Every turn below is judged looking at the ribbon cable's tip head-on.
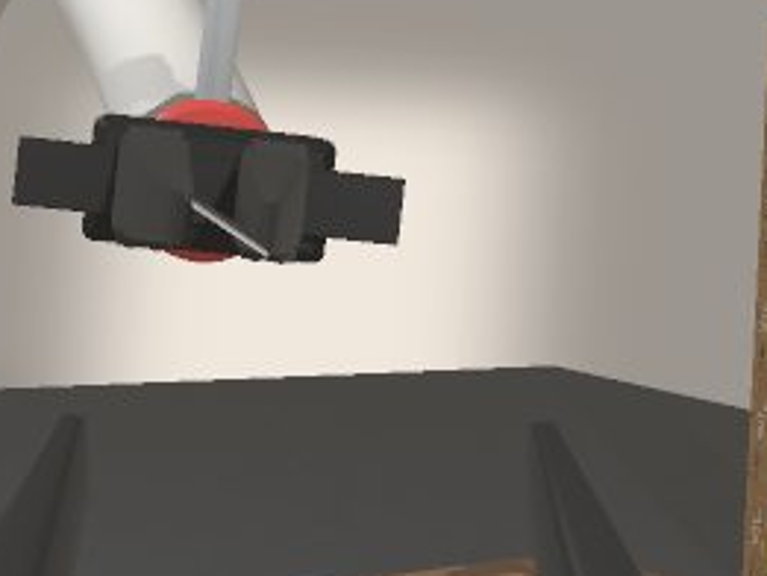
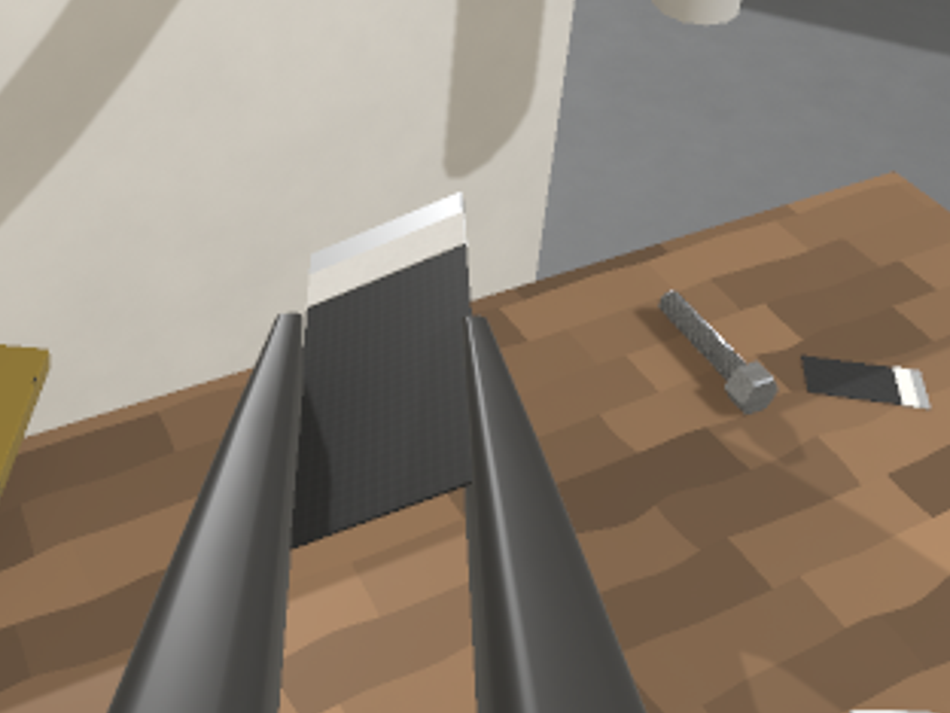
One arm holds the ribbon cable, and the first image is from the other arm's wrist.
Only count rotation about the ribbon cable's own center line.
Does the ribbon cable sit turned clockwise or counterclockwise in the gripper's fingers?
clockwise

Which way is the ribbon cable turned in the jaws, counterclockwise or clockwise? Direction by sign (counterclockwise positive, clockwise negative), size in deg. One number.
-28
